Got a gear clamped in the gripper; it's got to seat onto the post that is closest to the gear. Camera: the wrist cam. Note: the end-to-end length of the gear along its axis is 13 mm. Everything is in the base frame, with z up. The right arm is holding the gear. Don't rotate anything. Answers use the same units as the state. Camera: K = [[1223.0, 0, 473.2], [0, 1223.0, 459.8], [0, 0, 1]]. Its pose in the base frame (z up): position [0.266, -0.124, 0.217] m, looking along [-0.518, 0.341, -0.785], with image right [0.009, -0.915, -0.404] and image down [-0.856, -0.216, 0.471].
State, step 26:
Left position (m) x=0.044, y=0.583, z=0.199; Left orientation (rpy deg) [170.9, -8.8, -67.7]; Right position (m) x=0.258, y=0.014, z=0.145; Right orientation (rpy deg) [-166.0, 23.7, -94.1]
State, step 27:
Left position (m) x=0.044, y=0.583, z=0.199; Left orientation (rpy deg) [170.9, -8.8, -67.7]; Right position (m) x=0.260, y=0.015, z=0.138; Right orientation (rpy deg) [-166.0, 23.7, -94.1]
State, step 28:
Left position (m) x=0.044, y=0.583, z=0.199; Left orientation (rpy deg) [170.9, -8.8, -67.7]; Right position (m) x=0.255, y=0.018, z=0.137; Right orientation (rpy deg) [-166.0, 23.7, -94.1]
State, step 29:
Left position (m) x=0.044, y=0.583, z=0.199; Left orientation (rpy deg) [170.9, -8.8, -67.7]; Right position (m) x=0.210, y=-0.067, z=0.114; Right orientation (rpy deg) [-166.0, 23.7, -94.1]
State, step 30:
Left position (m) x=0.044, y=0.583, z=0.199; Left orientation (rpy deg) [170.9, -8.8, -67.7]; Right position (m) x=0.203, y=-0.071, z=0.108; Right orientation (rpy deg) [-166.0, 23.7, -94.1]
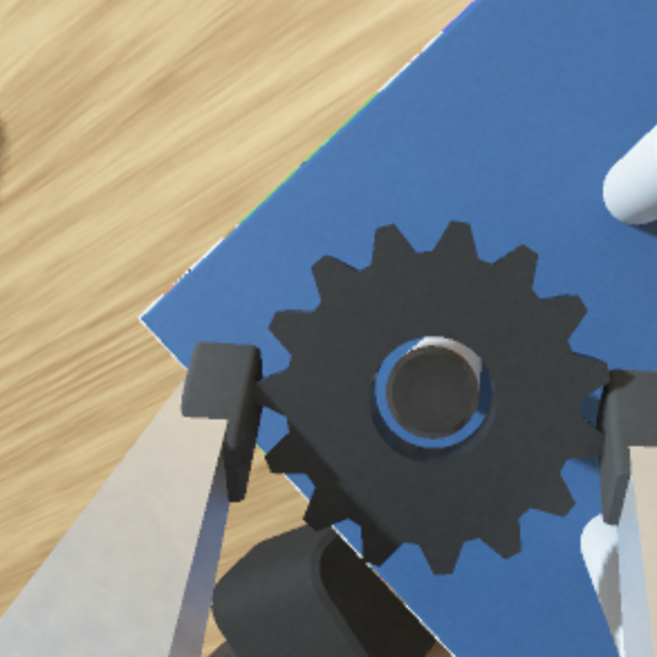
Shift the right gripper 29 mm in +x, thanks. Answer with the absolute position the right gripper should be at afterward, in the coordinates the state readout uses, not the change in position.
x=0.232, y=-0.071, z=0.108
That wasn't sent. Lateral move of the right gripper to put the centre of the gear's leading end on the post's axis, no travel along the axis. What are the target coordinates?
x=0.203, y=-0.071, z=0.108
